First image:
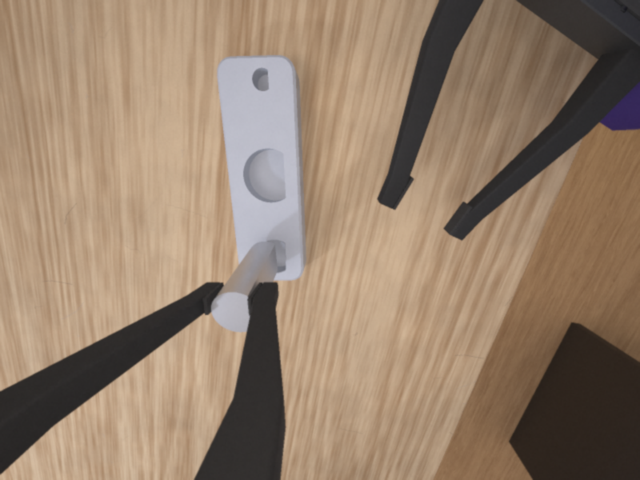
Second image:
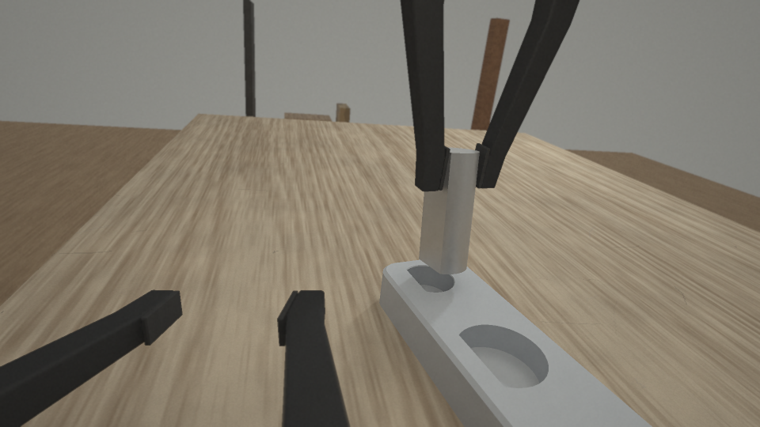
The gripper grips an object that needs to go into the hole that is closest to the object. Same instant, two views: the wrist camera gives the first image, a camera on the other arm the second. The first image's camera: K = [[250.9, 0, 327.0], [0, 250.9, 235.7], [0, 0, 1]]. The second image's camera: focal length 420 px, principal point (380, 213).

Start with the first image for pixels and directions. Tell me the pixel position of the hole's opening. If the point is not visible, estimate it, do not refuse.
(275, 256)

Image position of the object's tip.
(266, 257)

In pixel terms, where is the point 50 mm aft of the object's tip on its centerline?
(242, 301)

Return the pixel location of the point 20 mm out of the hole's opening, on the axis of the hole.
(268, 266)

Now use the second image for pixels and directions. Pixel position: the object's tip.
(441, 264)

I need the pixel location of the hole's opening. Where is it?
(429, 277)

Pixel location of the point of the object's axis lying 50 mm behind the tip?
(450, 169)

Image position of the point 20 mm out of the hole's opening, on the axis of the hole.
(434, 244)

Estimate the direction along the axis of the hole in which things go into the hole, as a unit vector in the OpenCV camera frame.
[-0.10, 0.92, 0.38]

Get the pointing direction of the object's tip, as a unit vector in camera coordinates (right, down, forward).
[-0.05, 0.97, 0.25]

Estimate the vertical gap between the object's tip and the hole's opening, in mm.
9.1 mm

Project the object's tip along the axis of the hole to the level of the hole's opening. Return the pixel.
(438, 279)

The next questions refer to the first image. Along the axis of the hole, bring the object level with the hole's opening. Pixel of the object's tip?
(269, 253)

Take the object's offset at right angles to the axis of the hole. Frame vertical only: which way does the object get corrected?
Toward the bottom

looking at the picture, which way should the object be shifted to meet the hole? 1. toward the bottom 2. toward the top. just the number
1

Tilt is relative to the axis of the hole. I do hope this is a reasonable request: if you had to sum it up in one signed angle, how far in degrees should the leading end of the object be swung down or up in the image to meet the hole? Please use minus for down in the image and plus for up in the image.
-8.2°

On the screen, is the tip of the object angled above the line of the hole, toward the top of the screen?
Yes

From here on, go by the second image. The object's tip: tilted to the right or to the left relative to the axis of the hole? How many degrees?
right, 4.1°

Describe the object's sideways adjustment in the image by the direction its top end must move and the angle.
Right, 4.1°
